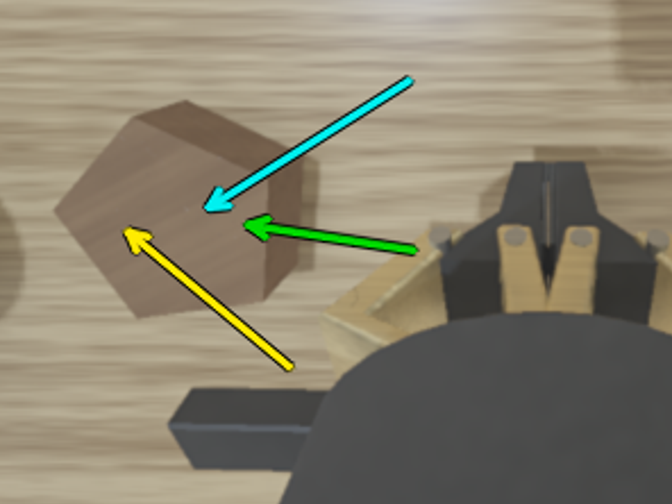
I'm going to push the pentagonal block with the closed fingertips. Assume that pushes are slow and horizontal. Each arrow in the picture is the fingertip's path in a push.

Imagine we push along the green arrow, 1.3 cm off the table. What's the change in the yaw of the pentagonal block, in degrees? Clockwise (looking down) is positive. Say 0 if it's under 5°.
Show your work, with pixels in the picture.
The push goes from (413, 250) to (248, 225).
In the picture, it goes mostly left.
The center of mass is at (195, 212). Projected to the push's height, it's at (184, 219).
The push's line passes through the center of mass.
Pushing left, through the center of mass, slides it with almost no turn.
Answer: 0
